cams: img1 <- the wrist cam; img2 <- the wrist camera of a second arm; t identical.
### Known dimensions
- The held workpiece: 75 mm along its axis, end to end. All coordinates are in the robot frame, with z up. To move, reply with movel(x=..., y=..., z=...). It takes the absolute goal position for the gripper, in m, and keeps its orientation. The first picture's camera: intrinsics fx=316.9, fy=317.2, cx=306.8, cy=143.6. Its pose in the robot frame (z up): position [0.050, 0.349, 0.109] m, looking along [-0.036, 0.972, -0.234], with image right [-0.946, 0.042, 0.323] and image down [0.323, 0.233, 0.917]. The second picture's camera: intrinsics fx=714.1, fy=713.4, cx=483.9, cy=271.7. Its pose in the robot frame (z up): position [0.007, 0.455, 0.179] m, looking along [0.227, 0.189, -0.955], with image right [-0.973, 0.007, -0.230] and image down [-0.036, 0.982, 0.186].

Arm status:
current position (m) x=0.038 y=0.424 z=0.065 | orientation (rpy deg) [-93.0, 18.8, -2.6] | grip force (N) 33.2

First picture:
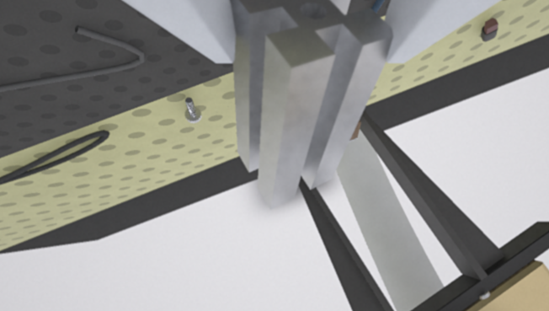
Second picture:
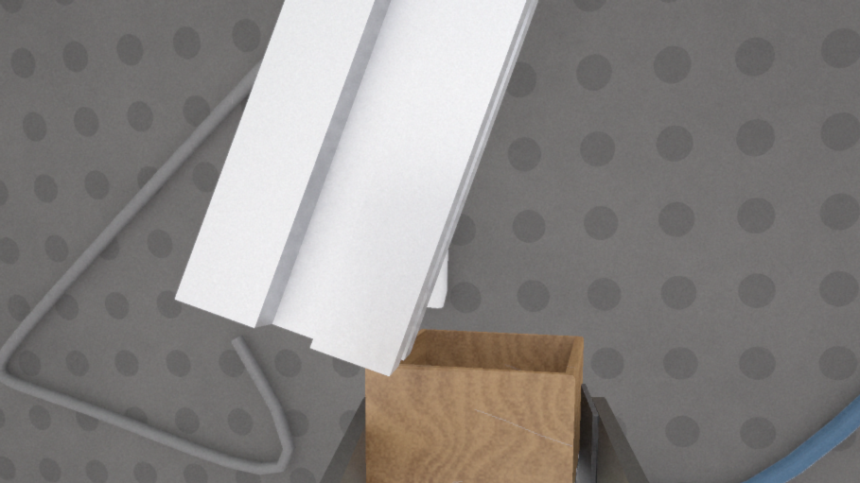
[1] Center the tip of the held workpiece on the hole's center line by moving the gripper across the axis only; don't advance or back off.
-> movel(x=0.016, y=0.426, z=0.039)
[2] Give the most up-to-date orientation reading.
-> [-93.0, 18.8, -2.6]
